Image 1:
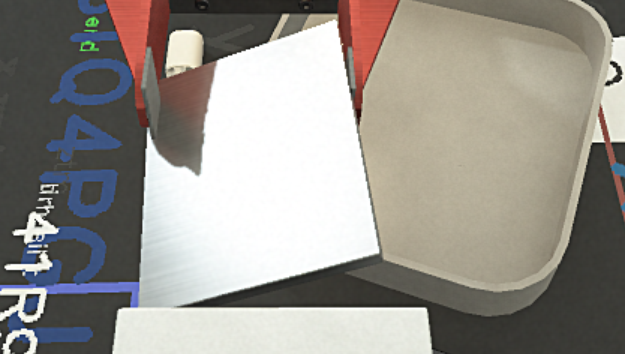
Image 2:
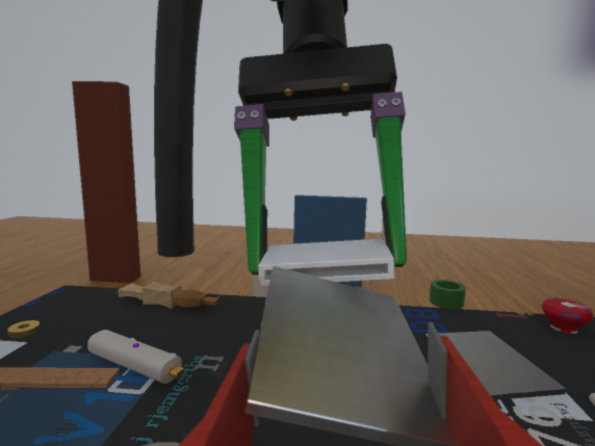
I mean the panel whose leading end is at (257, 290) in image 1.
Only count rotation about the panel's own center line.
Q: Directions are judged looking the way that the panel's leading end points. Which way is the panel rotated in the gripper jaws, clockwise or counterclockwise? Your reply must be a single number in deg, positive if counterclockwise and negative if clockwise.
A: -21.3
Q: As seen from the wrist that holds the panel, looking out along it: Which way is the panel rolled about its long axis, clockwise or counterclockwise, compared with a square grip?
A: clockwise
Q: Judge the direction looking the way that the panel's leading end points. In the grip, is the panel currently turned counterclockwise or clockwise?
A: clockwise
